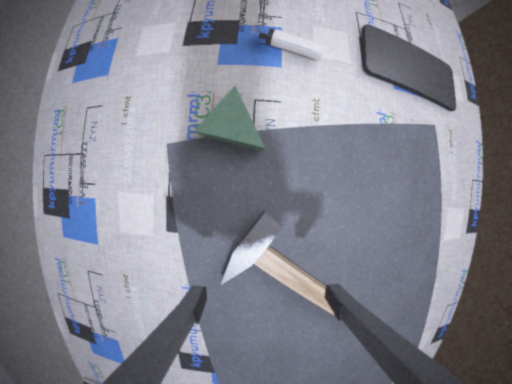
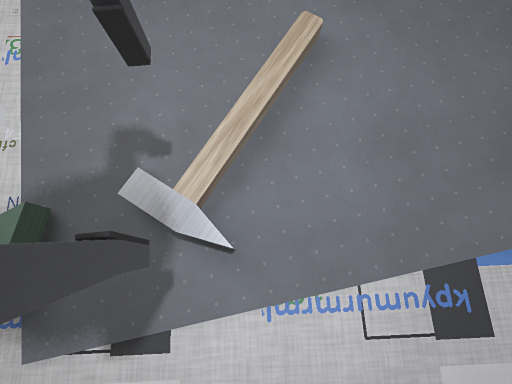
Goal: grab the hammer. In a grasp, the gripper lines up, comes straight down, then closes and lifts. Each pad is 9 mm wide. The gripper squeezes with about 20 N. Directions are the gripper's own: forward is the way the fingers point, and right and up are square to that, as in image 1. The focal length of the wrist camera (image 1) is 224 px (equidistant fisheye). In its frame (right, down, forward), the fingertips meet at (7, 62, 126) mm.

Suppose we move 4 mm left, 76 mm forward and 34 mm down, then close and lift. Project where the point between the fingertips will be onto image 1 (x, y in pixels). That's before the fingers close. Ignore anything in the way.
(256, 285)

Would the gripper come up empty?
Yes.

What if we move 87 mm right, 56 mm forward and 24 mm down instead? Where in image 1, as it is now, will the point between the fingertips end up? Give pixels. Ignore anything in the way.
(354, 280)

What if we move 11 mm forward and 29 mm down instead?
(264, 321)

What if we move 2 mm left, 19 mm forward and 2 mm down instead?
(262, 283)

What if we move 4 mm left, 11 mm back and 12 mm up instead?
(262, 284)

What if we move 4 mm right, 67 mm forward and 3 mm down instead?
(265, 259)

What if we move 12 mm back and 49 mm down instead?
(265, 362)

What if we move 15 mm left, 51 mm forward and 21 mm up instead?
(244, 238)

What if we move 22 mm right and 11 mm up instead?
(303, 277)
